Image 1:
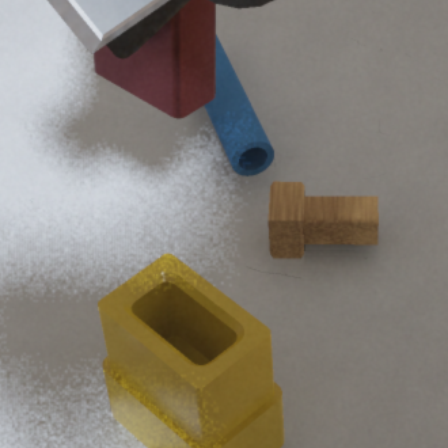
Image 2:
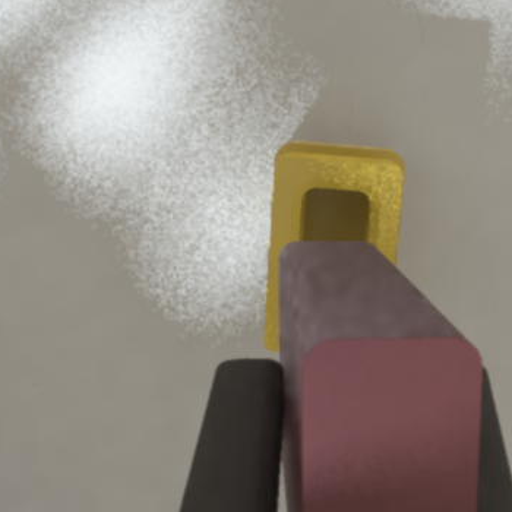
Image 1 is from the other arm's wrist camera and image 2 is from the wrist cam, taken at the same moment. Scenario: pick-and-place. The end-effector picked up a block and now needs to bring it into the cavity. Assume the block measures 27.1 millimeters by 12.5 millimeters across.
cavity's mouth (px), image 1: x=182, y=317
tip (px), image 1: x=154, y=82
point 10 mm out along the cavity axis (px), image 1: x=179, y=291
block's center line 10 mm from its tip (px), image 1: x=152, y=44
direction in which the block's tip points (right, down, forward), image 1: [0.01, 0.76, 0.65]
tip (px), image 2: x=329, y=349
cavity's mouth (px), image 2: x=331, y=260
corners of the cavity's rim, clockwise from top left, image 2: x=302, y=186, x=372, y=192, x=360, y=331, x=292, y=326
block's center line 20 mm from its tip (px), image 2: x=345, y=395
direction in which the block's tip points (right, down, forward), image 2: [-0.09, -0.23, 0.97]
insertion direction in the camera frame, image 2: [0.01, -0.23, 0.97]
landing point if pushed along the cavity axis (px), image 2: x=336, y=258
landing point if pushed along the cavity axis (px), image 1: x=184, y=314
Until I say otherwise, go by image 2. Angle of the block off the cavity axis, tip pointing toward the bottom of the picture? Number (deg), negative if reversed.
0.0
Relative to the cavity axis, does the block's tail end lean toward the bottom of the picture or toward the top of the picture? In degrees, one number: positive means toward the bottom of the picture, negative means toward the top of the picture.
0.0
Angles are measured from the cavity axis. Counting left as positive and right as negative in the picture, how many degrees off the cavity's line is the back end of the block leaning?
-6.0°
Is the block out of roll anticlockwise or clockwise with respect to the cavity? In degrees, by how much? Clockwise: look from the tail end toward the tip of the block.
anticlockwise, 4.2°
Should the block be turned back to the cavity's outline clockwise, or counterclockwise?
clockwise
